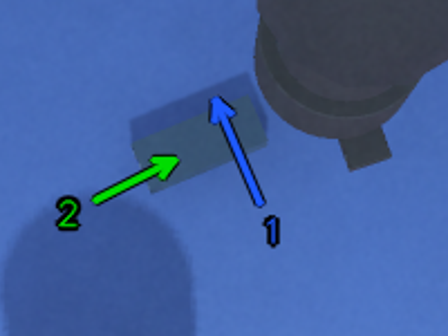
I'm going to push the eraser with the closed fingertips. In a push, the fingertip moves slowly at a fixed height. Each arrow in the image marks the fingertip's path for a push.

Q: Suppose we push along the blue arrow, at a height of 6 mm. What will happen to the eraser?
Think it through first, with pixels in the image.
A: The push goes from [260, 203] to [216, 100].
In the image, it goes mostly up.
The center of mass is at [199, 144].
The push's line passes right of the center of mass.
Pushing up, right of the center of mass, turns it counterclockwise.
Answer: It slides, and turns counterclockwise by about 50° (seen from above).
